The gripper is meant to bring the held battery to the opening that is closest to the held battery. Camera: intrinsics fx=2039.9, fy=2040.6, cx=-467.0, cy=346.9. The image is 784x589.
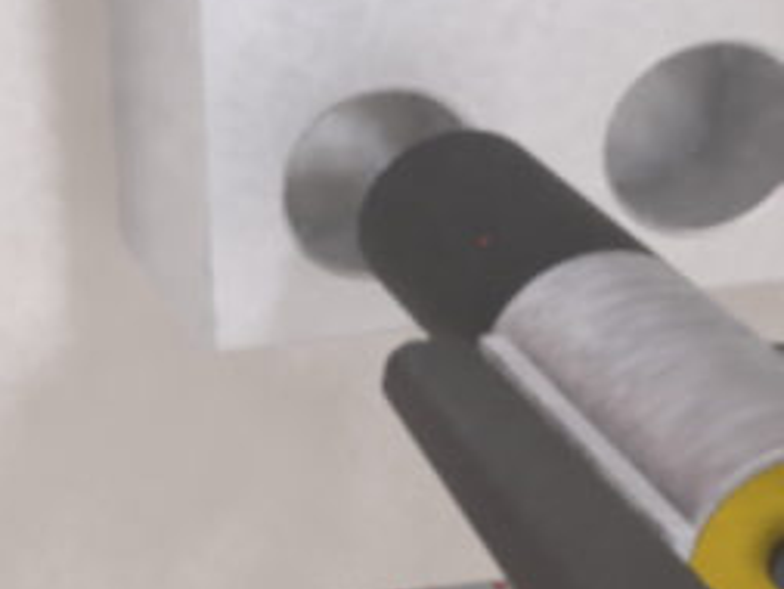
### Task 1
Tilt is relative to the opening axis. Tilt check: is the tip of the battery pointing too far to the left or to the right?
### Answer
left
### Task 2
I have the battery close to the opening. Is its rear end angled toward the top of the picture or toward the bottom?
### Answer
Bottom
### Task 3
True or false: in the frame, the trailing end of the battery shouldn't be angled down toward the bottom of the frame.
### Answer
True
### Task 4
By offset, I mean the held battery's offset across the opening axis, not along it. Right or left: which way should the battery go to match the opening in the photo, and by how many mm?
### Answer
Left, 2 mm
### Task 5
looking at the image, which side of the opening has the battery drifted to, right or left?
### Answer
right
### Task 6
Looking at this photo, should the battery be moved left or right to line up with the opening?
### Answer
It should be moved left.
